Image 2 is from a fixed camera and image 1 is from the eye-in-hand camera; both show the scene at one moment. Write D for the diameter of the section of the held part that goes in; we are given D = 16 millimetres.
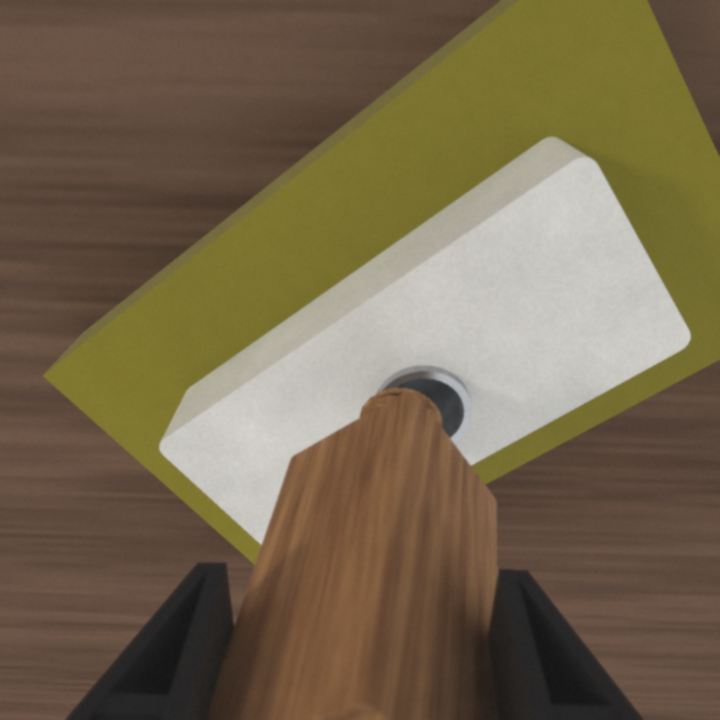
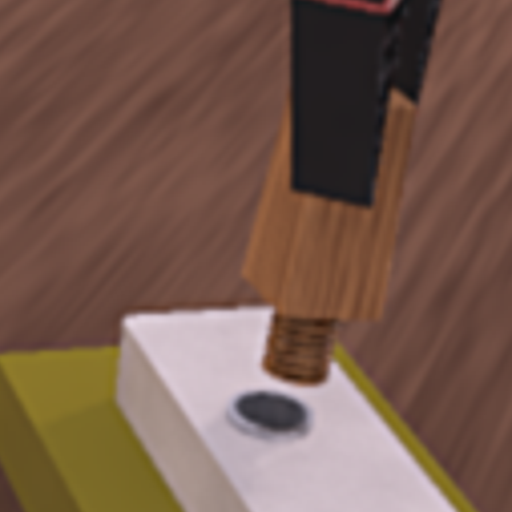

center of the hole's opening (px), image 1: (422, 414)
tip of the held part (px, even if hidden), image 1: (401, 422)
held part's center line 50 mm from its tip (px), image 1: (366, 646)
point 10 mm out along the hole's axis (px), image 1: (426, 443)
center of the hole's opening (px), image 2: (270, 410)
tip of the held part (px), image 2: (293, 373)
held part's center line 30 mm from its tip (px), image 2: (320, 248)
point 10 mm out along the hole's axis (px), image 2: (275, 370)
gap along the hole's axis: 8 mm
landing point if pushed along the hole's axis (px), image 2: (289, 404)
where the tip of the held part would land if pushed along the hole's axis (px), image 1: (399, 400)
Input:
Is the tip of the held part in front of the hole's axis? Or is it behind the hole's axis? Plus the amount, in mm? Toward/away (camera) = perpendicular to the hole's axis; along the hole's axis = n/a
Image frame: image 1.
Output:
in front, 4 mm
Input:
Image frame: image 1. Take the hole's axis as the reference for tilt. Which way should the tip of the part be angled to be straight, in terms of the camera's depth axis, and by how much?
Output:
Toward the camera, 4°
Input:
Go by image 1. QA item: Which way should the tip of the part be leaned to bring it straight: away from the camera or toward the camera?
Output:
The tip should be leaned 4° toward the camera.
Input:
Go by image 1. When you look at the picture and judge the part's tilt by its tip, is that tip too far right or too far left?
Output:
The tip is too far right.
